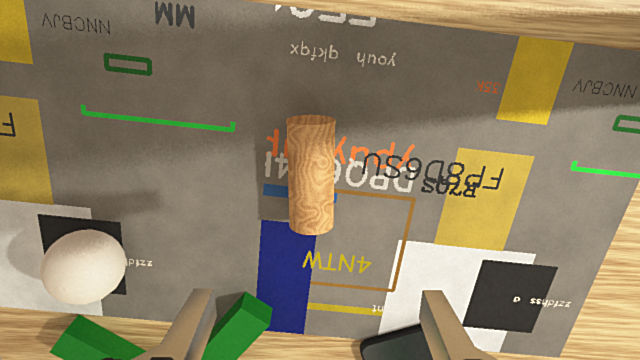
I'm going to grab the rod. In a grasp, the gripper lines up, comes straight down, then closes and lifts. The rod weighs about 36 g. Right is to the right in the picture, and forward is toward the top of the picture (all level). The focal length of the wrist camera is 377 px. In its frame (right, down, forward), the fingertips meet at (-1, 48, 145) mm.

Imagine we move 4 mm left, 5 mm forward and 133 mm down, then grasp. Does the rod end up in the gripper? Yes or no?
Yes

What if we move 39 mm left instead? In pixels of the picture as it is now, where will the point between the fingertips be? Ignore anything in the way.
(215, 303)

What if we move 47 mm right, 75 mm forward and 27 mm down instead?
(441, 96)

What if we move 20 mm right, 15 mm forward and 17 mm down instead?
(365, 245)

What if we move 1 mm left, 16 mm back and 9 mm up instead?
(314, 353)

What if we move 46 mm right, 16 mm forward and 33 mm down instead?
(419, 227)

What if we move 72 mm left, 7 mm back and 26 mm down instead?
(160, 278)

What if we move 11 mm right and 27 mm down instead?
(342, 263)

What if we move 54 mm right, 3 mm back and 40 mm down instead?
(430, 254)
